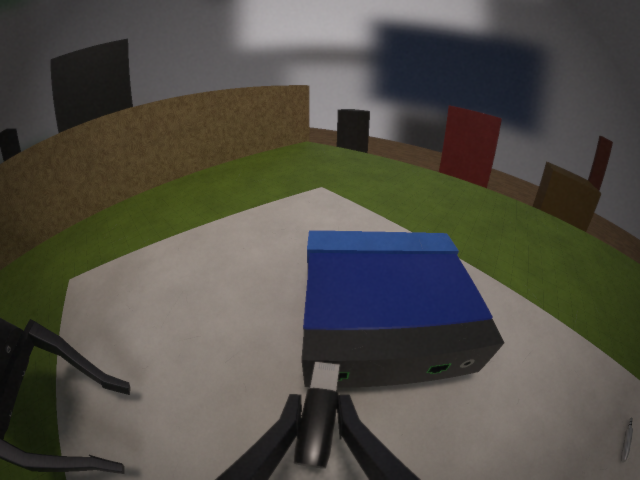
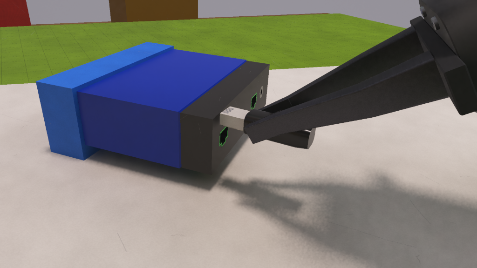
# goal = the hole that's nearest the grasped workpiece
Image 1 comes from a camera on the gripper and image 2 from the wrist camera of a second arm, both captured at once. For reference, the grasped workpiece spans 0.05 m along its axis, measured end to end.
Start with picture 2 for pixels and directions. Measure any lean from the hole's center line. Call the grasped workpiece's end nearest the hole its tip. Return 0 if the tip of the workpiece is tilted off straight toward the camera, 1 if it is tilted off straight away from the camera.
1
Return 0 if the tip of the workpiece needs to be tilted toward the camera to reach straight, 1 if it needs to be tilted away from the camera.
0
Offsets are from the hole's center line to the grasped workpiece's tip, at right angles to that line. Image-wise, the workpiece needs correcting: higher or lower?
Lower
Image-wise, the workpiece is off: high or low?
High
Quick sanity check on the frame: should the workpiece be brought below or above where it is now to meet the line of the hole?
Below
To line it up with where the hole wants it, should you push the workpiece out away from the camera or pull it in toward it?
Push out
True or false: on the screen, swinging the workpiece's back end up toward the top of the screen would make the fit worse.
False
